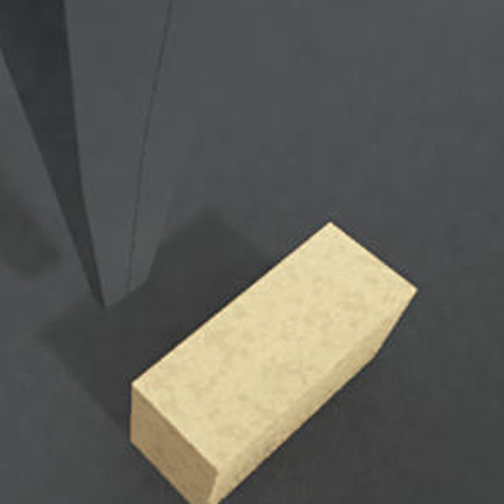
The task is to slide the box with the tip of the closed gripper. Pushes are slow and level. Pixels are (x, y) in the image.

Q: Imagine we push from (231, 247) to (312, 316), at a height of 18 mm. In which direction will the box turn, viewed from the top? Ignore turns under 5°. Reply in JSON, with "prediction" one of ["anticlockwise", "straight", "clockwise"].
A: {"prediction": "clockwise"}
